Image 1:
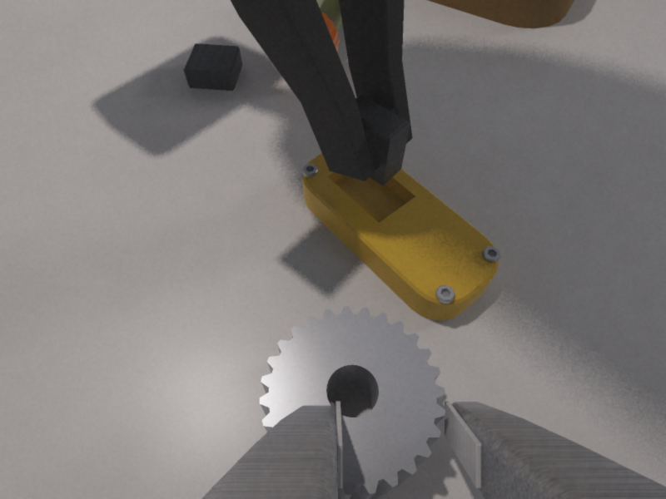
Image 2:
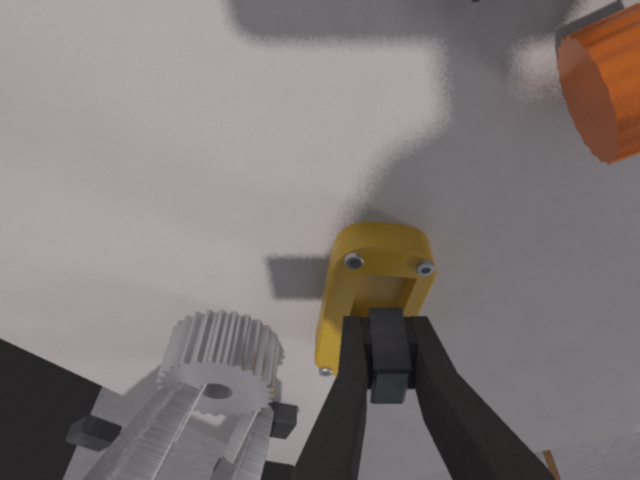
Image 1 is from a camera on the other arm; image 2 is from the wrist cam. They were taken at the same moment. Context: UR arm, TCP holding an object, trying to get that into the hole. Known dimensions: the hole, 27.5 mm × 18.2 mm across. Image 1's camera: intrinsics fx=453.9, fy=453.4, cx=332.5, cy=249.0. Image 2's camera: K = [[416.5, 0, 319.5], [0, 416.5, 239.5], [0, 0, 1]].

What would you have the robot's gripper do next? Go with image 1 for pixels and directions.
Roll the object 9° clockwise, as seen from its back end. Then guide it straight in.
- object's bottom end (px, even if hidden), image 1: (369, 165)
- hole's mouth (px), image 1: (371, 186)
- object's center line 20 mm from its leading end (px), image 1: (374, 120)
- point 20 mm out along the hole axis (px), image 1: (375, 146)
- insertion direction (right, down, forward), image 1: [-0.01, 0.54, 0.84]
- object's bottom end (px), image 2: (382, 324)
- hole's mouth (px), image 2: (380, 302)
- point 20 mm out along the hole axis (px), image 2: (385, 354)
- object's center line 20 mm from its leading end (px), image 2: (389, 381)
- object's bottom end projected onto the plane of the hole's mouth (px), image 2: (380, 299)
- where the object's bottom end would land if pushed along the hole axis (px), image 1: (367, 184)

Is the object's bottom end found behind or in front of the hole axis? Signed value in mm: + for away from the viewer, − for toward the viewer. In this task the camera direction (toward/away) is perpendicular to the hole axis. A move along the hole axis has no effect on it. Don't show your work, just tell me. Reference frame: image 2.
-2
